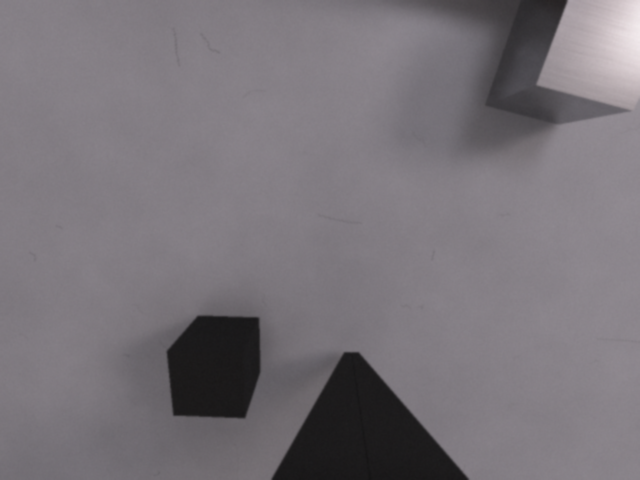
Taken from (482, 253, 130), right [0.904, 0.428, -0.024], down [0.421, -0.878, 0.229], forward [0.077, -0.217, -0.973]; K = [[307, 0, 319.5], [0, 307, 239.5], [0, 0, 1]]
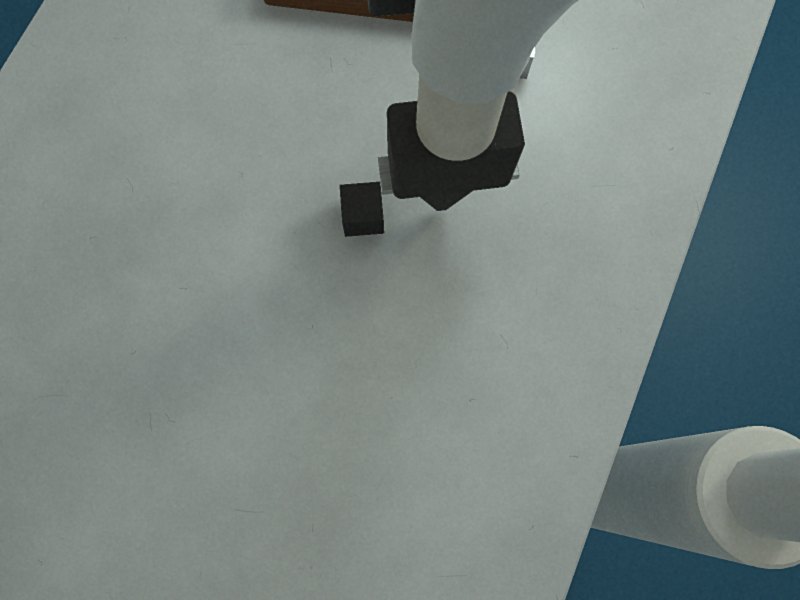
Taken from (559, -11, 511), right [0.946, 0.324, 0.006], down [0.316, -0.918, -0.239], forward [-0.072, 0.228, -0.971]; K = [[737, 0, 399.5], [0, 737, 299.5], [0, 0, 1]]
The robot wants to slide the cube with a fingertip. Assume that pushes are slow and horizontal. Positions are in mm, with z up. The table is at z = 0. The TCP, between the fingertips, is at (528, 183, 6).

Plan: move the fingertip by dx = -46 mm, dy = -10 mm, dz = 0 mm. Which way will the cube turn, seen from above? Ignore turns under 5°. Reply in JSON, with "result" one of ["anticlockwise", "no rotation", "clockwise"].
{"result": "anticlockwise"}

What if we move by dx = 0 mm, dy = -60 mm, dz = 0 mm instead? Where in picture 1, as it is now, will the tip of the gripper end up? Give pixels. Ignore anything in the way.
(296, 452)

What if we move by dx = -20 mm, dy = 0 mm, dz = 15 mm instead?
(309, 358)
